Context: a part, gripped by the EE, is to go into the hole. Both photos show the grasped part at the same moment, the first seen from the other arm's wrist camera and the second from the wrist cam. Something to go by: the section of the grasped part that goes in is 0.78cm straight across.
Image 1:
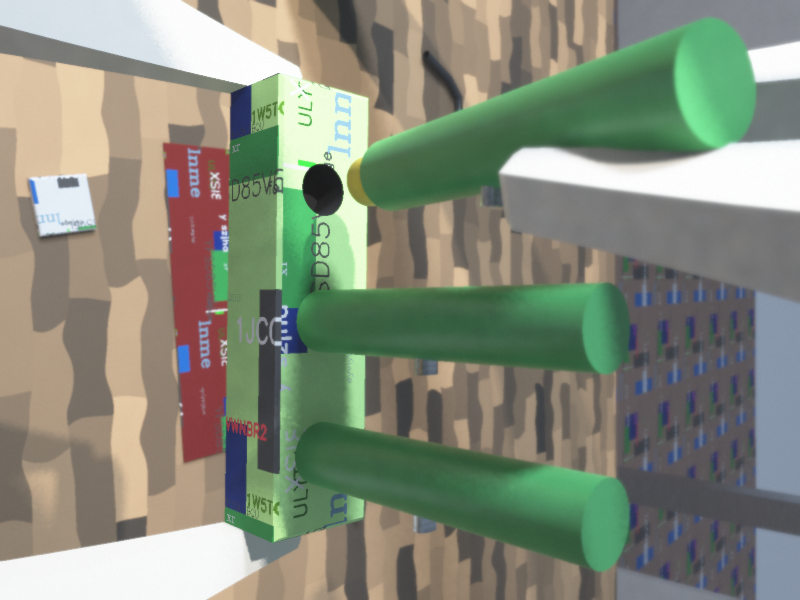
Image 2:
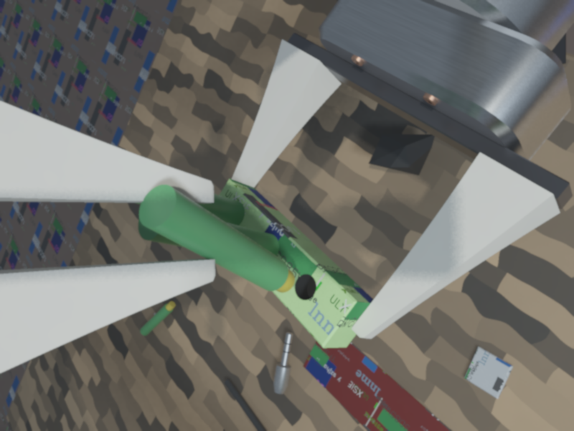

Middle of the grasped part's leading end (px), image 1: (367, 182)
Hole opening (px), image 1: (323, 189)
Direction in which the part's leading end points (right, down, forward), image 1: [-0.51, -0.01, 0.86]
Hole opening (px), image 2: (305, 287)
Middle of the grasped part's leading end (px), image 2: (284, 281)
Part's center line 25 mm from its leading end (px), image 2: (243, 256)
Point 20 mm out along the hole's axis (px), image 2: (269, 282)
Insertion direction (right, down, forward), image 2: [0.59, 0.19, 0.79]
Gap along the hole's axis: 12.5 mm
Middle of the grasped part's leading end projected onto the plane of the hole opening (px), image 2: (306, 284)
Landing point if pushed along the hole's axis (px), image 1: (319, 191)
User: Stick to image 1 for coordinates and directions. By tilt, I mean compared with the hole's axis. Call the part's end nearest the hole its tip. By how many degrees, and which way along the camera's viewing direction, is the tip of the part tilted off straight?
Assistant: 12.9° away from the camera
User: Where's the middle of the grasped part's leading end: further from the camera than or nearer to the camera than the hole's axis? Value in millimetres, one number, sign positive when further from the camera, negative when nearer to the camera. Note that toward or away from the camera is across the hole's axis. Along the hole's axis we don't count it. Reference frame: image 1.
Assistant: -1.0
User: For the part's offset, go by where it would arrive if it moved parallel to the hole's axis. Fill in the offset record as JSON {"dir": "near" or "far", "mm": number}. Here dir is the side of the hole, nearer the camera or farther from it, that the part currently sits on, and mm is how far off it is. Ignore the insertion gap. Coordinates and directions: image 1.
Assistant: {"dir": "near", "mm": 1.0}
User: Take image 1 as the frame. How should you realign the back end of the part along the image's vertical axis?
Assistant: Tilt it down
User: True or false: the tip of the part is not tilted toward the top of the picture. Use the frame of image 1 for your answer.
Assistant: True
